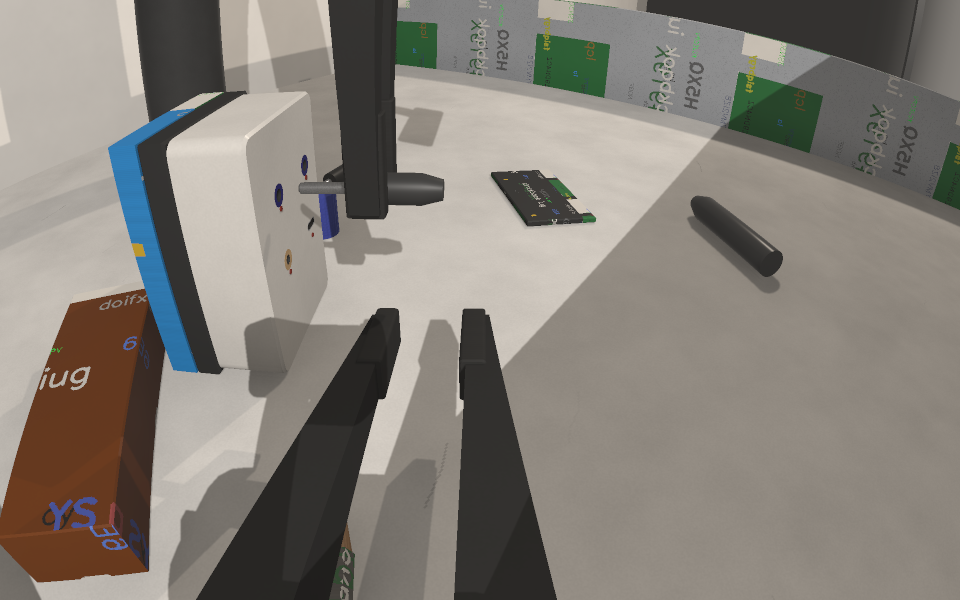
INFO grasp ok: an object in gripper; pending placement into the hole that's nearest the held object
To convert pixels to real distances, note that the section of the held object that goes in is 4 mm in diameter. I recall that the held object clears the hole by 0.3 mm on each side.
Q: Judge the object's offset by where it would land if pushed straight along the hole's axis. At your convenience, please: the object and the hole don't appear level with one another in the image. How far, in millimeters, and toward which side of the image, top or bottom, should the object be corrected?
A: Toward the bottom, 2.5 mm
